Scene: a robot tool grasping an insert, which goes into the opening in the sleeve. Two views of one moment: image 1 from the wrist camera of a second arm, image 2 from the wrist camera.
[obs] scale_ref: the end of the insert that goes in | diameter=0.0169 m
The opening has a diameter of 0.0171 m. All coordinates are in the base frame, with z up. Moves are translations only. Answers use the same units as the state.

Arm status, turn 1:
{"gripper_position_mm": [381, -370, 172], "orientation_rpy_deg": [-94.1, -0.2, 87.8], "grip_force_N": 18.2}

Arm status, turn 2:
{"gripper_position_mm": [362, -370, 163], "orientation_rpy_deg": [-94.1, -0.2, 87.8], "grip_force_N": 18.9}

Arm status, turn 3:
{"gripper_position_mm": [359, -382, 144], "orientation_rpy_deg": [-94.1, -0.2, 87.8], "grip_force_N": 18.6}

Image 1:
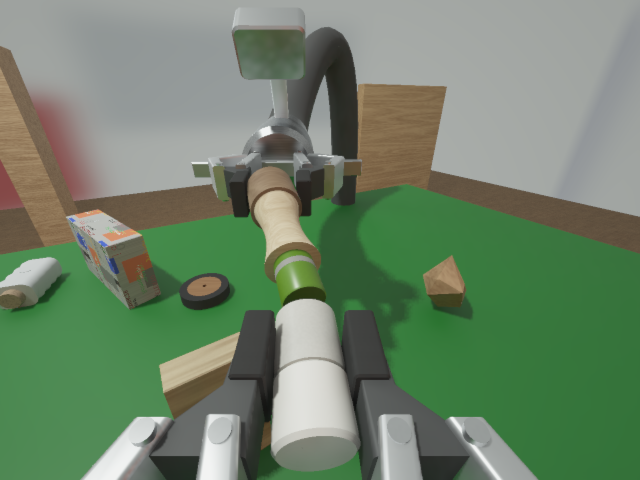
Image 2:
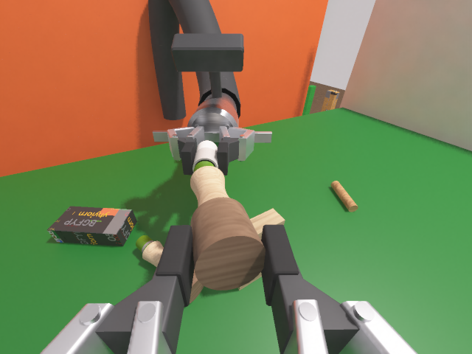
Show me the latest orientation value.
[-94.1, -0.2, 87.8]
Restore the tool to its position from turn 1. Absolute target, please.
[381, -370, 172]
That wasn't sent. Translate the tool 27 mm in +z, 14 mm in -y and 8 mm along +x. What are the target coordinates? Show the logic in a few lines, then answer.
Now at [359, -382, 144]
Move by [8, -14, 27]
x: 359 + 8 = 367
y: -382 - 14 = -396
z: 144 + 27 = 171
Answer: [367, -396, 171]
